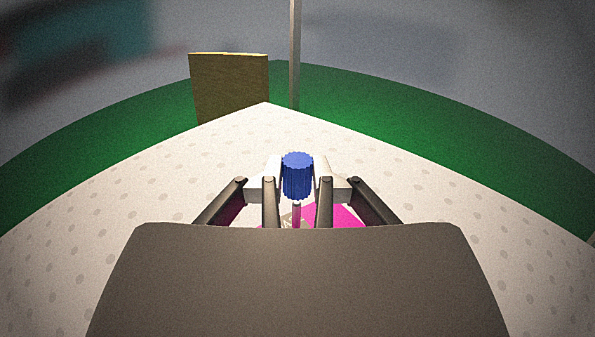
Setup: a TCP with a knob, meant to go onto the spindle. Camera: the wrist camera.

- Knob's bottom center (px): x=296, y=190
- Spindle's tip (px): x=296, y=202
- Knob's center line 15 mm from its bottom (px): x=297, y=172
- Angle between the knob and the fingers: 88°
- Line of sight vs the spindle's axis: 47°
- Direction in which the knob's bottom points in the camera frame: [-0.02, 0.80, 0.60]
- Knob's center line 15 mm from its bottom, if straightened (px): x=297, y=171
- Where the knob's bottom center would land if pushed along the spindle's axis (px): x=296, y=203
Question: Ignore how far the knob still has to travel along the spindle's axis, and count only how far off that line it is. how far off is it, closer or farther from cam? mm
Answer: closer, 1.7 mm
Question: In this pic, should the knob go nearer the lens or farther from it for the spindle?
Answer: Farther
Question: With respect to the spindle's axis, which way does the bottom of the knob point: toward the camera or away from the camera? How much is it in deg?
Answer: Away, 2°
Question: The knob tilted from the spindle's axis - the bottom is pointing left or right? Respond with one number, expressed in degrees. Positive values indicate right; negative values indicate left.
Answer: 0
